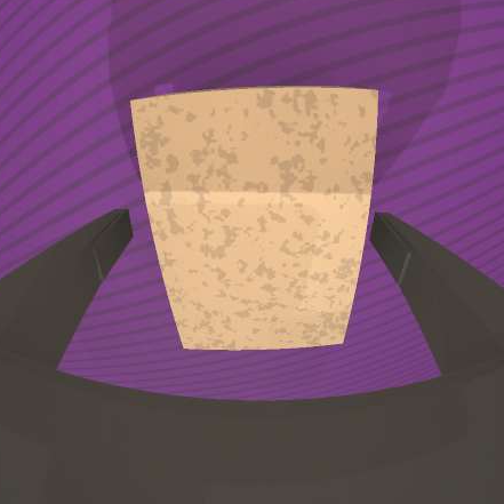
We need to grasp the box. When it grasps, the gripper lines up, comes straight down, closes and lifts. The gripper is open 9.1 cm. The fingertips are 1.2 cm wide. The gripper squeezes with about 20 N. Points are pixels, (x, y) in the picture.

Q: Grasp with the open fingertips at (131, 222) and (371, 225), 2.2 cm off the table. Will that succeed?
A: Yes
